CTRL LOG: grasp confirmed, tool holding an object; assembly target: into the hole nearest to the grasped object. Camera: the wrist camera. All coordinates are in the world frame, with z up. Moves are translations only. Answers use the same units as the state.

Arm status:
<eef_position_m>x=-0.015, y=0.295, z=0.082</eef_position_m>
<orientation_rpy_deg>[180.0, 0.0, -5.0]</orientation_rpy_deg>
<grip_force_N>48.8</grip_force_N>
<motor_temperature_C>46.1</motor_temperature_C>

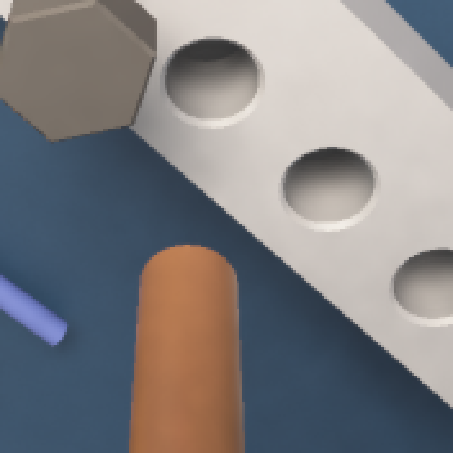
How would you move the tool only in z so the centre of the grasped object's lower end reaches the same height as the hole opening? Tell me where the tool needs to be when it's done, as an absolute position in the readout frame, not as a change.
x=-0.015, y=0.295, z=0.046
